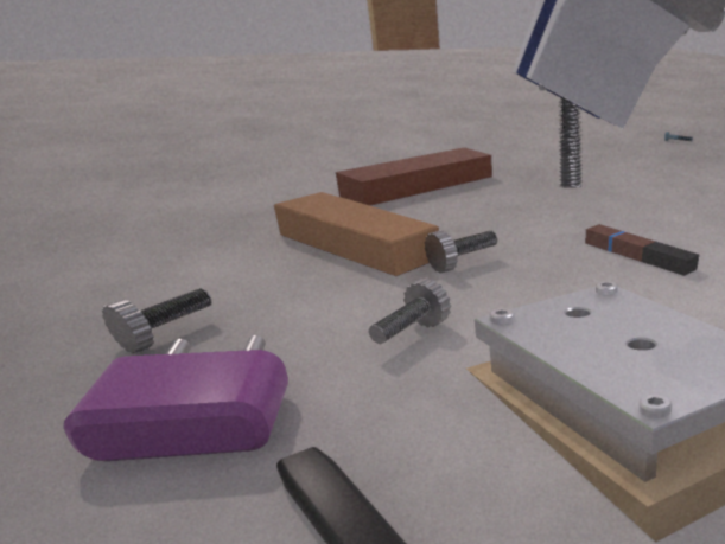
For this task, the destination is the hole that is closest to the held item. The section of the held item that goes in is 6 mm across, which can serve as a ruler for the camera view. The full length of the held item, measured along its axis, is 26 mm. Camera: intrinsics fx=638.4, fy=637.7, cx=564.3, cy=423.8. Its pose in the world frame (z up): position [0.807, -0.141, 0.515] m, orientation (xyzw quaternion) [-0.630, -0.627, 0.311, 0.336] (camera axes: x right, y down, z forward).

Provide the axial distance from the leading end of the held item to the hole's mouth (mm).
31
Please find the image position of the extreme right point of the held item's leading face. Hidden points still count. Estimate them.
(582, 186)
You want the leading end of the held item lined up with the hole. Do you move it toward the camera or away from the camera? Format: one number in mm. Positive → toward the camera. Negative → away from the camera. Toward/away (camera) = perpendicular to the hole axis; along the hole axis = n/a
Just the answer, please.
5
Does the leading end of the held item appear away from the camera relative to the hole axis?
yes
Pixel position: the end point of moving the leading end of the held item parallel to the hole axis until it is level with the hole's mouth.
(572, 305)
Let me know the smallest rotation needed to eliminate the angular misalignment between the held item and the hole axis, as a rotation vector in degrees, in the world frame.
[0, 4, 0]
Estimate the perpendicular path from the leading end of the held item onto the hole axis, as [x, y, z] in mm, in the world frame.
[4.8, 1.2, 0.4]
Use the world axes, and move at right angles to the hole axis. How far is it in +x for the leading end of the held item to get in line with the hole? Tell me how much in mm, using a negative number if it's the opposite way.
5
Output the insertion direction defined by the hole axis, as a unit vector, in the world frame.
[0.07, 0.05, -1.00]
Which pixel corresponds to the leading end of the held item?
(570, 186)
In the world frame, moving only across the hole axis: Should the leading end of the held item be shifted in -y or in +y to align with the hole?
+y
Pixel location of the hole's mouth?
(577, 312)
